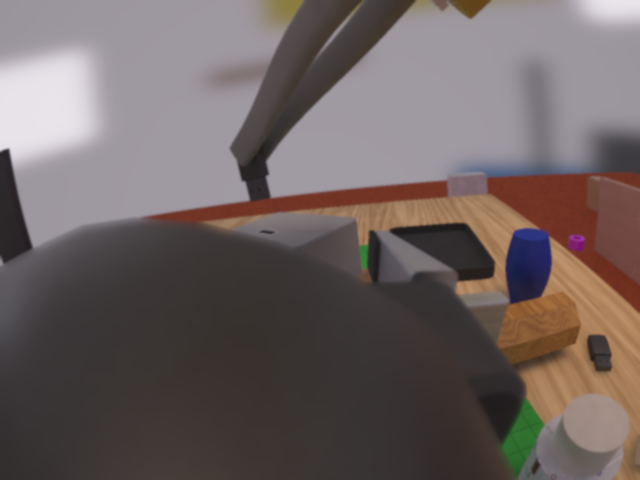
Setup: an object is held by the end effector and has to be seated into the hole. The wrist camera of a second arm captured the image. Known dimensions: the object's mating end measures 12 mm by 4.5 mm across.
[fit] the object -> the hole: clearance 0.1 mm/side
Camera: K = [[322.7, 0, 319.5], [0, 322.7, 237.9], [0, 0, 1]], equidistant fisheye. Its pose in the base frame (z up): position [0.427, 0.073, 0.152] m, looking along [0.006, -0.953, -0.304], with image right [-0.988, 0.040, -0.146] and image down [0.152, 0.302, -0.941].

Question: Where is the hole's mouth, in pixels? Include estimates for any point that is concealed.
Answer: (267, 232)

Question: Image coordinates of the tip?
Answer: (260, 199)

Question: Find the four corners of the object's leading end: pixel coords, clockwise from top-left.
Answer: (250, 202), (254, 200), (271, 197), (266, 199)

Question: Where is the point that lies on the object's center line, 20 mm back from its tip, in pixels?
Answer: (252, 164)

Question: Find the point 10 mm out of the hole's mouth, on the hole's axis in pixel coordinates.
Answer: (263, 215)

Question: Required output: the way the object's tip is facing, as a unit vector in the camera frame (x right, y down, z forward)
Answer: [0.21, 0.95, 0.24]

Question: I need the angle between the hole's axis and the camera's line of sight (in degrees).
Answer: 75 degrees

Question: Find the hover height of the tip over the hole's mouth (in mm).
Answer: 19 mm

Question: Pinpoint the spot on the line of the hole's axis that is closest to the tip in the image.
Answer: (260, 199)

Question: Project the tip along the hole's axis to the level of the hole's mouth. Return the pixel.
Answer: (266, 232)

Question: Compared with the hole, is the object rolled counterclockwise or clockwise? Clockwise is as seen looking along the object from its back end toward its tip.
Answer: Counterclockwise

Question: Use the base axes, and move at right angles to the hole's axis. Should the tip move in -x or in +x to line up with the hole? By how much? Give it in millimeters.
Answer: 0 mm

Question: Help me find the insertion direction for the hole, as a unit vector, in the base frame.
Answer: [0.00, 0.00, -1.00]

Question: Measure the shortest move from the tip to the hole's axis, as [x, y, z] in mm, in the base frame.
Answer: [-0.1, 0.1, 0.0]

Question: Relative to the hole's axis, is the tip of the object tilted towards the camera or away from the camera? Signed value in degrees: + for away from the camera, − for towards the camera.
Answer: -4
